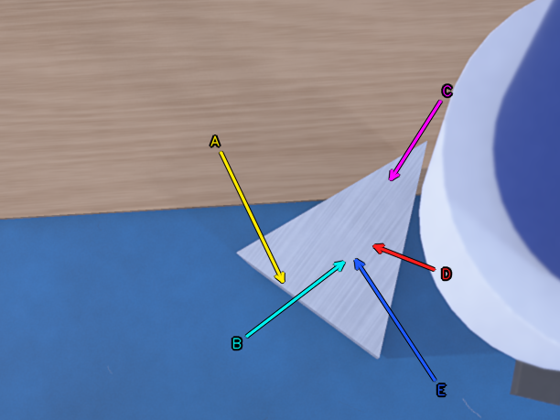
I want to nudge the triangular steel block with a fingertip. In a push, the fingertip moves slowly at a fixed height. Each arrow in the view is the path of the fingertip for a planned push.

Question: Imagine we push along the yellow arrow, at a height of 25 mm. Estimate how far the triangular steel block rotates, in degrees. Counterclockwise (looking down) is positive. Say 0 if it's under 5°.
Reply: 34
